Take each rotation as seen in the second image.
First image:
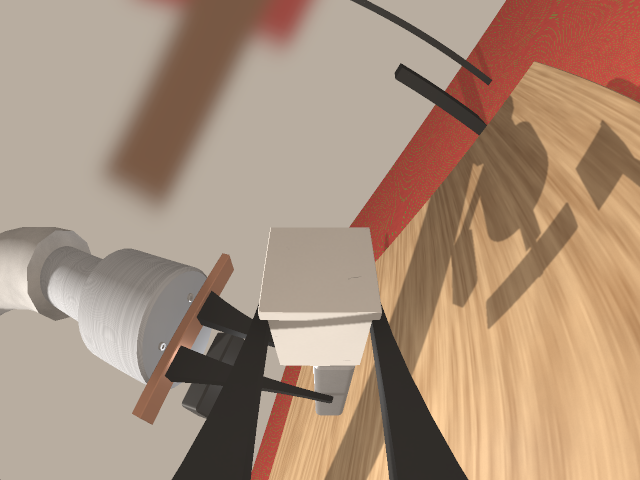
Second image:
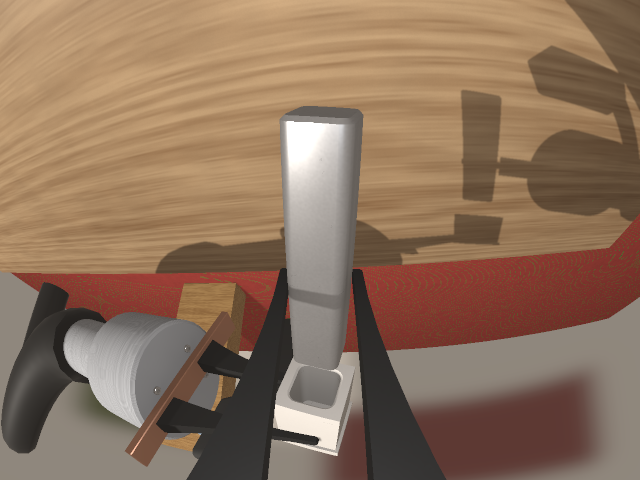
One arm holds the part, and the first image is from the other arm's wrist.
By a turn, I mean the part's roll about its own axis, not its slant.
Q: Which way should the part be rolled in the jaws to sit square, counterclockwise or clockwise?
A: Counterclockwise
